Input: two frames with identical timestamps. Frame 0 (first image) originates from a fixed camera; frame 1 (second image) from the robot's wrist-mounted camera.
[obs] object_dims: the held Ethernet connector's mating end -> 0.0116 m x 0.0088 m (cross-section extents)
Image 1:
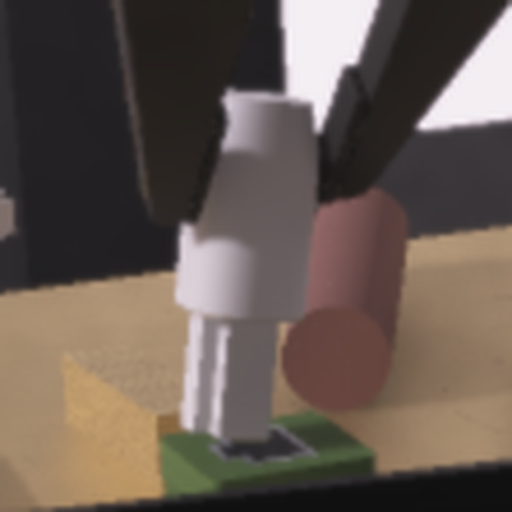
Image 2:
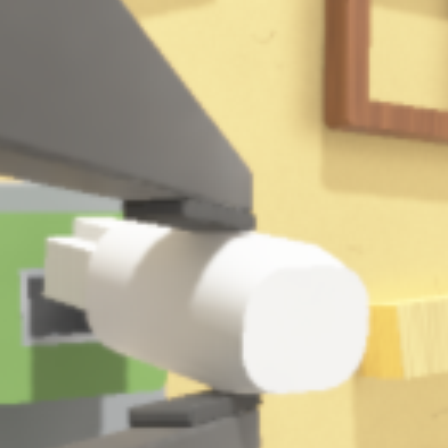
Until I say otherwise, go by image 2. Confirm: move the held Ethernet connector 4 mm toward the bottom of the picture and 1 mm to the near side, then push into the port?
Not yet. Tilt the held Ethernet connector's rear end 10.8° toward the top of the picture and 3.6° to the near side, pivoting on its tip. Then make that move, and push it straight in.
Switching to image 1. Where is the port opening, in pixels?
(265, 445)
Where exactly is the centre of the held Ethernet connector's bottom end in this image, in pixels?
(228, 431)
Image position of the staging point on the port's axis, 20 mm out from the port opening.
(255, 291)
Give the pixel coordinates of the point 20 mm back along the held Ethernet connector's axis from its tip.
(242, 273)
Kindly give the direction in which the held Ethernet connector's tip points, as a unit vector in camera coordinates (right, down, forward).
[-0.08, 0.98, 0.16]
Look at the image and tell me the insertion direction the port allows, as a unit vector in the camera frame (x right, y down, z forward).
[0.09, 0.96, 0.27]
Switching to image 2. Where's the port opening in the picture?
(77, 304)
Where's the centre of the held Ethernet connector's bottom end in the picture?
(90, 265)
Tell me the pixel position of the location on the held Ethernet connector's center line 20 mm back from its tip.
(181, 292)
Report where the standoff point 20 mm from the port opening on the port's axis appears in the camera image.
(155, 301)
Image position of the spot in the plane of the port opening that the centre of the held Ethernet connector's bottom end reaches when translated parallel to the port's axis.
(81, 266)
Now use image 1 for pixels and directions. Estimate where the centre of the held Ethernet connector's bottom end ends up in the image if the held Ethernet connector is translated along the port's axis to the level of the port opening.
(230, 449)
